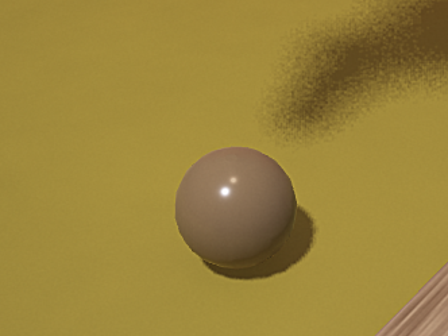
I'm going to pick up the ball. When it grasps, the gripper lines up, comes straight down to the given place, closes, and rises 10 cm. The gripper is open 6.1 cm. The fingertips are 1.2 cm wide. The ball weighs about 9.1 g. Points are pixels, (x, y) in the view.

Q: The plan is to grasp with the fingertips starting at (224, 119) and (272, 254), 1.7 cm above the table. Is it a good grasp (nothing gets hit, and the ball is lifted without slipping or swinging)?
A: Yes
